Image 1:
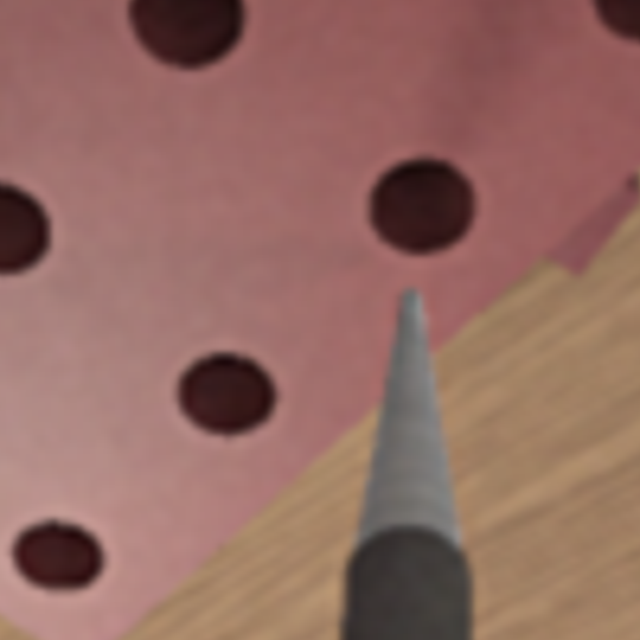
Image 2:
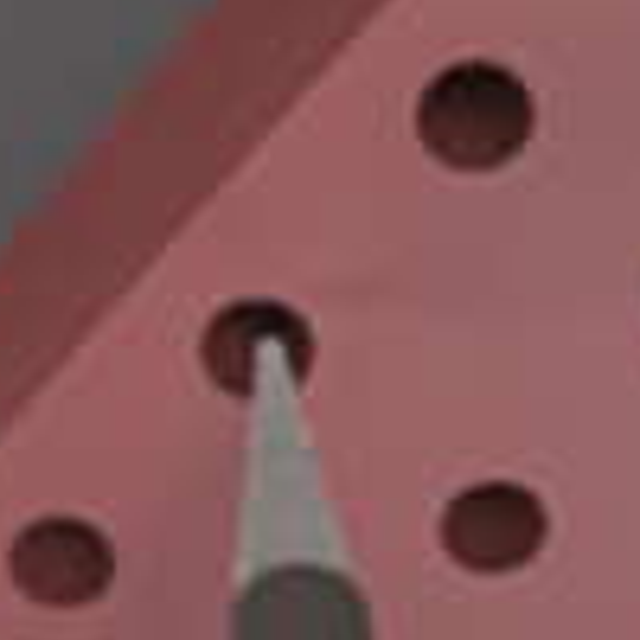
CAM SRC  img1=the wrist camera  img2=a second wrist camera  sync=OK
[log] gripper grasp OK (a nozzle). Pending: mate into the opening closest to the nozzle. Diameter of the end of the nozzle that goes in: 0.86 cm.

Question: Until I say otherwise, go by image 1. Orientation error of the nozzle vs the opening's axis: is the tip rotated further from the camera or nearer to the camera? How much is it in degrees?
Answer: further, 1.1 degrees
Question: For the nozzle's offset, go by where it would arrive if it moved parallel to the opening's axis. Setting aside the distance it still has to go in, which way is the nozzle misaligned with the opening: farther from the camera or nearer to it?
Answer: Farther
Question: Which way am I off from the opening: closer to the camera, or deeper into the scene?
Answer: Deeper into the scene.
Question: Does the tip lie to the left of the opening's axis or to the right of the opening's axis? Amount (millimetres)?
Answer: left, 1.5 mm
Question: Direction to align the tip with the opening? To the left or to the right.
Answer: right
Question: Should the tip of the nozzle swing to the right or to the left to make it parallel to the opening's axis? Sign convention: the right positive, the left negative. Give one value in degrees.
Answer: -1.9
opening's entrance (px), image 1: [422, 207]
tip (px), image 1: [410, 297]
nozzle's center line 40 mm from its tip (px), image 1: [407, 575]
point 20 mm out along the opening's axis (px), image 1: [429, 325]
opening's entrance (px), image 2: [257, 349]
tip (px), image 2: [270, 349]
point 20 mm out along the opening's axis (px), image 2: [258, 460]
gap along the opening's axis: 8.7 mm
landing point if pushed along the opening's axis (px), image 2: [269, 305]
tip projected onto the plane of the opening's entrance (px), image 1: [408, 247]
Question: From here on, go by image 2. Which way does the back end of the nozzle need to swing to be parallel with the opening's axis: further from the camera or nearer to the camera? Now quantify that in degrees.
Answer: nearer, 0.9 degrees
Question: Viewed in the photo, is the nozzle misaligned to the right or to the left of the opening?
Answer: Right
